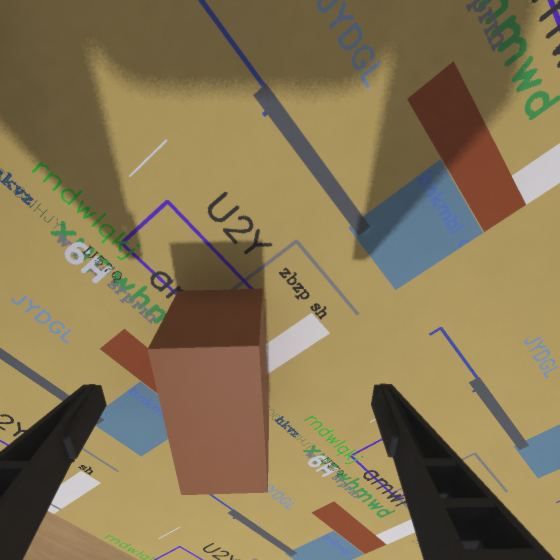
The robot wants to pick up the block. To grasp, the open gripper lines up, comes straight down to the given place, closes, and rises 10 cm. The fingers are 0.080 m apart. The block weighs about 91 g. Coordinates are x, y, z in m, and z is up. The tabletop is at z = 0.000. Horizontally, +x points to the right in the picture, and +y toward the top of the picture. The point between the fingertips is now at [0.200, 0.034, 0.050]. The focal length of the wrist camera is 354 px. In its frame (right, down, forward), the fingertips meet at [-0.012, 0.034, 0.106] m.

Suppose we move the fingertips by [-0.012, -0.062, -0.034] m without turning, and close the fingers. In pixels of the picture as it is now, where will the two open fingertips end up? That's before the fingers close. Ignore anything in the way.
[138, 442] and [312, 441]

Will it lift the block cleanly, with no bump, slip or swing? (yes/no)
yes

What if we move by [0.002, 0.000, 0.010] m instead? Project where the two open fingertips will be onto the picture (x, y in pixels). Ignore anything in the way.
[96, 421] and [387, 419]

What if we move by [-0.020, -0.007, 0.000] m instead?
[42, 412] and [304, 411]

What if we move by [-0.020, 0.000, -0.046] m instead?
[103, 313] and [295, 313]

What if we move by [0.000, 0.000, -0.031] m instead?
[140, 334] and [351, 334]
